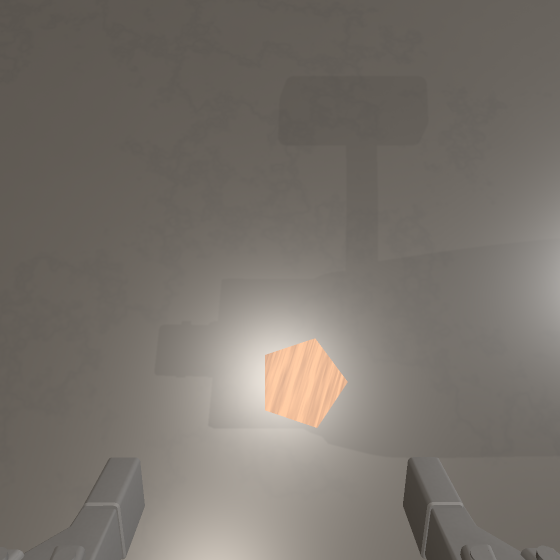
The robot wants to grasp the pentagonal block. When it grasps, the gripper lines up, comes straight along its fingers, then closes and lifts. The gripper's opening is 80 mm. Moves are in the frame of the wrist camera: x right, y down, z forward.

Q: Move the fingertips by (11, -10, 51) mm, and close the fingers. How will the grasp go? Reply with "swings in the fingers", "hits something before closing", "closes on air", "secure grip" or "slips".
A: slips
